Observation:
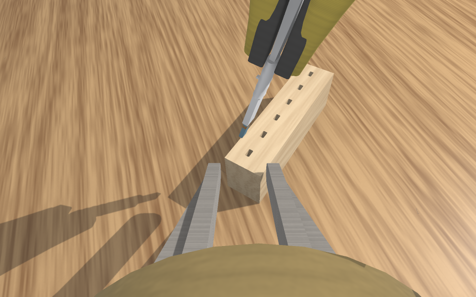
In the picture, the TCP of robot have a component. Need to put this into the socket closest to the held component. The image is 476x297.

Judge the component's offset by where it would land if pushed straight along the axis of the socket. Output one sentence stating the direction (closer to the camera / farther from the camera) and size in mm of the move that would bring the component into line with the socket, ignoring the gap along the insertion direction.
Move it 1.3 mm closer to the camera.
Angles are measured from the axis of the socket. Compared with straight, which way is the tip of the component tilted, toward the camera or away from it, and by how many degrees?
Away from the camera, 2°
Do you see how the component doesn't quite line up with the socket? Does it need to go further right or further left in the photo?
It needs to go further right.
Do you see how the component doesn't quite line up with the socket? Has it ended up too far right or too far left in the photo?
It's ended up too far left.
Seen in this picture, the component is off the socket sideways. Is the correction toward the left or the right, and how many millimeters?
Toward the right, 2.8 mm
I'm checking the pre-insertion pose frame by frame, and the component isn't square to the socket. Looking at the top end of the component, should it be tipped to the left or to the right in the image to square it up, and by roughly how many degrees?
To the left, about 16°
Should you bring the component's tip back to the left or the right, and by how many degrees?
The right, 16°
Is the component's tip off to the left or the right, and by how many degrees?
The left, 16°
